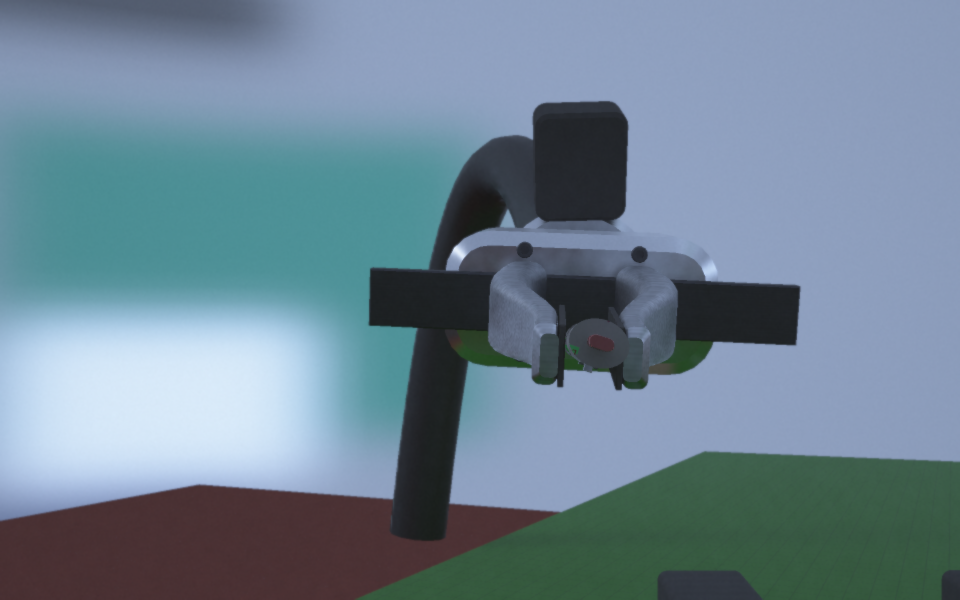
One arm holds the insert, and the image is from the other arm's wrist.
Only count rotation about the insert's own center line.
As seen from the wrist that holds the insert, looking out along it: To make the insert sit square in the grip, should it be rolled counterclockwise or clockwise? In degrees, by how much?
Clockwise, 16 degrees
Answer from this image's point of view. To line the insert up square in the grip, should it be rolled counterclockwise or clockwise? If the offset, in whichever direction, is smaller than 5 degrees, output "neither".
Counterclockwise
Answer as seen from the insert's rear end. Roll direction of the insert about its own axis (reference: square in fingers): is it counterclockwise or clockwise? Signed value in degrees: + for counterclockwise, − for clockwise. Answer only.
16
